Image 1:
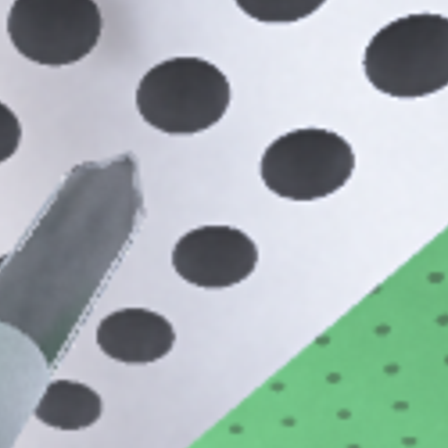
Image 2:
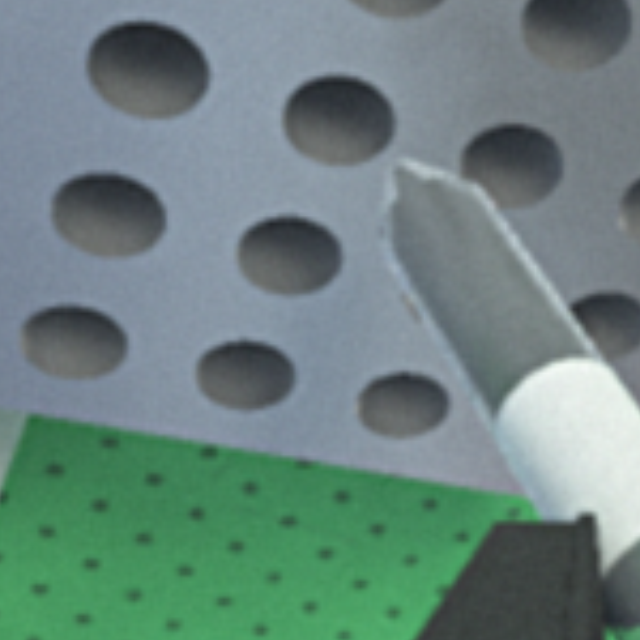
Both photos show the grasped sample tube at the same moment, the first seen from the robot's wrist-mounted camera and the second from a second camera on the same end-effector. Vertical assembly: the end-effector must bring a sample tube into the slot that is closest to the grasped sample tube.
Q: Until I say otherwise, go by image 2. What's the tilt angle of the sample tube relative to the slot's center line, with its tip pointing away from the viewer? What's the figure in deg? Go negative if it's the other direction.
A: 3

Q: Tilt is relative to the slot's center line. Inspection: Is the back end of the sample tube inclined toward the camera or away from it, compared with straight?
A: The back end is inclined 3° toward the camera.

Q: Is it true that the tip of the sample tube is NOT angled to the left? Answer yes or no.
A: no

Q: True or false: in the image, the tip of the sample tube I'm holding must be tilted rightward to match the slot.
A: True

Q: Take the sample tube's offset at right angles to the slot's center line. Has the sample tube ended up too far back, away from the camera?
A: No

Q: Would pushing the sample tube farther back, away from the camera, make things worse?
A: No
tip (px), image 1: (128, 161)
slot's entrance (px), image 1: (183, 96)
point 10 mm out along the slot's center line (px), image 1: (183, 147)
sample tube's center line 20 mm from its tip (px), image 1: (58, 269)
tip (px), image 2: (399, 170)
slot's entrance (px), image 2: (339, 121)
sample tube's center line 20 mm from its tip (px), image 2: (485, 301)
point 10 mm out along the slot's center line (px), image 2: (339, 185)
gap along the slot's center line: 11 mm
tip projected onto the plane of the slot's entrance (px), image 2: (396, 99)
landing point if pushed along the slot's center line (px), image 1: (131, 104)

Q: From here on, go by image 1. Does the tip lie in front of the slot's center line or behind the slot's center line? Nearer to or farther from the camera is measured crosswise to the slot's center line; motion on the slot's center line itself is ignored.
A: behind
